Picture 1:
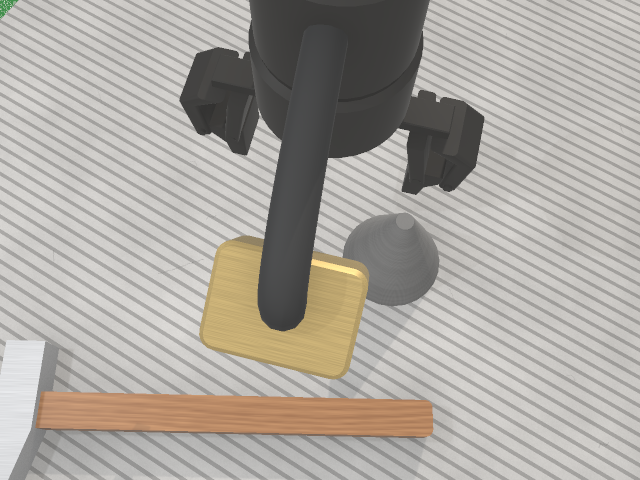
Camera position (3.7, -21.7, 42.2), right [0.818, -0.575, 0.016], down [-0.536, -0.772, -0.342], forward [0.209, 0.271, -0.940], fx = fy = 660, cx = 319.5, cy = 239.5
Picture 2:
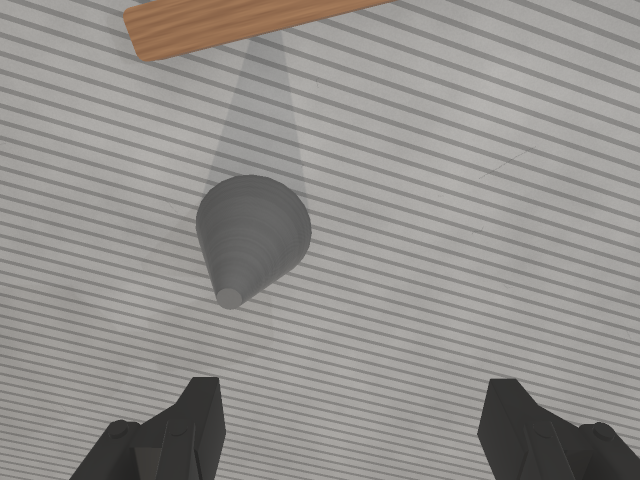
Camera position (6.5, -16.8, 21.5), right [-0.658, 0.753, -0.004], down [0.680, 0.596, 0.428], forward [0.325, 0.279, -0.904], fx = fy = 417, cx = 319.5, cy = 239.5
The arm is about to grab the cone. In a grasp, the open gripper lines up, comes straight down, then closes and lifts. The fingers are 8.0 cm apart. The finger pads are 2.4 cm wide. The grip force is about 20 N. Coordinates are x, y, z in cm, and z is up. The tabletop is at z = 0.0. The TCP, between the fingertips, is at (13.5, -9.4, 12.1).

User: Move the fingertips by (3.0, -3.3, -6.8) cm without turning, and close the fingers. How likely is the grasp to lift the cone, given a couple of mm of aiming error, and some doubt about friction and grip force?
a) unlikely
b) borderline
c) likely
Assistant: c

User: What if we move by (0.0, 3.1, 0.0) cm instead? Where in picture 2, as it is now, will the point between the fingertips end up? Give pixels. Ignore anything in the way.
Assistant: (422, 453)

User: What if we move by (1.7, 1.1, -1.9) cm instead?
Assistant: (340, 406)

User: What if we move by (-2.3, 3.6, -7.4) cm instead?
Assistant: (431, 293)

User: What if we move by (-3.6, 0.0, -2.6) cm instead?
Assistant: (421, 286)

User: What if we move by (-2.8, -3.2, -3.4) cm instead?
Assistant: (331, 236)

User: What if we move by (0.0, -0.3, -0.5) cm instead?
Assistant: (344, 392)
